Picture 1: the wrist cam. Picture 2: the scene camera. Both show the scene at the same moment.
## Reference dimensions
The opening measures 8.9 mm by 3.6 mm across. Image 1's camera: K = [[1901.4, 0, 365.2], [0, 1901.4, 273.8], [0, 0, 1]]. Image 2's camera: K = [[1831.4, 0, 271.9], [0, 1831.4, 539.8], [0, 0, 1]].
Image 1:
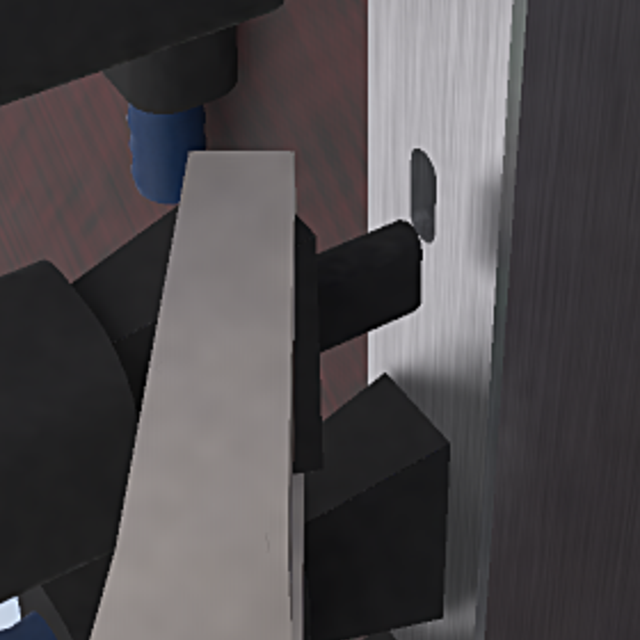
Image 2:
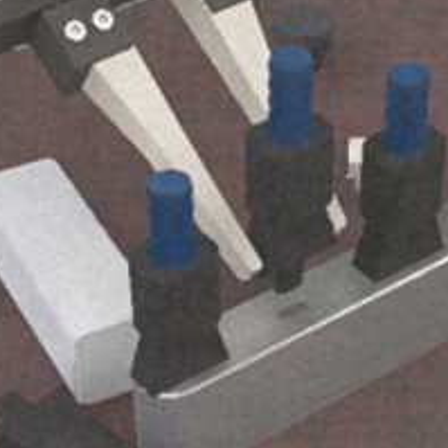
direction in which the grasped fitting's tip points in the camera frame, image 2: [0.00, 0.68, 0.73]
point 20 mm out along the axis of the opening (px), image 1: [198, 287]
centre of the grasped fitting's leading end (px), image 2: [288, 286]
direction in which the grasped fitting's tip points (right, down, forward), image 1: [0.85, -0.36, 0.39]
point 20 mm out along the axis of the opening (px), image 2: [292, 248]
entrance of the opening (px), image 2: [292, 310]
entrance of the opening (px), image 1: [423, 196]
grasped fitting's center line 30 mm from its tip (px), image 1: [54, 416]

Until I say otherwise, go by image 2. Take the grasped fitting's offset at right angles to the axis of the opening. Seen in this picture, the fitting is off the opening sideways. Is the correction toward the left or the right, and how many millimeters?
Toward the right, 1.0 mm

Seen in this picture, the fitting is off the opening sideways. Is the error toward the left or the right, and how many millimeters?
Toward the left, 1.0 mm
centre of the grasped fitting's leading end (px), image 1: [410, 264]
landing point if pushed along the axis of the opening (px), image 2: [288, 298]
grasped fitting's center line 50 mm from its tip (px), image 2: [290, 121]

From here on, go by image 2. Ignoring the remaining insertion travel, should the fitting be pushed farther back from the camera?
No.

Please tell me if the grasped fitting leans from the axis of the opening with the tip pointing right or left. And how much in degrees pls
0 degrees
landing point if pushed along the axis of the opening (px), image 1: [453, 246]

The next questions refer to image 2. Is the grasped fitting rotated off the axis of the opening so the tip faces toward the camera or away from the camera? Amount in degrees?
0 degrees
